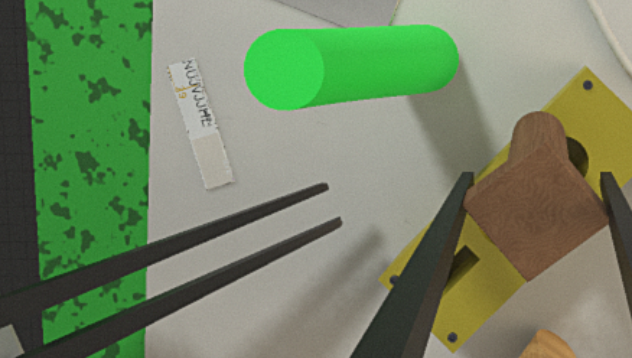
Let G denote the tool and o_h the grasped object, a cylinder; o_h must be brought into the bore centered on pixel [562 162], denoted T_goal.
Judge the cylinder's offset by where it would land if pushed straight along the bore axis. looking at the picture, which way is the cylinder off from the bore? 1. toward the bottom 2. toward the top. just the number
2
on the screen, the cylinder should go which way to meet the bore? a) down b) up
a
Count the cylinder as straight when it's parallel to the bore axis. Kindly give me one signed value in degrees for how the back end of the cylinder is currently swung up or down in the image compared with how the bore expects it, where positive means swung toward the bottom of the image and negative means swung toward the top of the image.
+8°
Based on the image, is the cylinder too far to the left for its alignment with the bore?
Yes
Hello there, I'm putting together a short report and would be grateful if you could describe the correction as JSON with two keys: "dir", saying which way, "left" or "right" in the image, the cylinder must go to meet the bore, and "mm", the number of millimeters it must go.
{"dir": "right", "mm": 10.0}
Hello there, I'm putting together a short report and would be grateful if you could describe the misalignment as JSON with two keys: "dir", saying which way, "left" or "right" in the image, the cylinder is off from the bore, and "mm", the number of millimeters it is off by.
{"dir": "left", "mm": 10.0}
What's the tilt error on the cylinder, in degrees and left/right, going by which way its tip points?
3° left
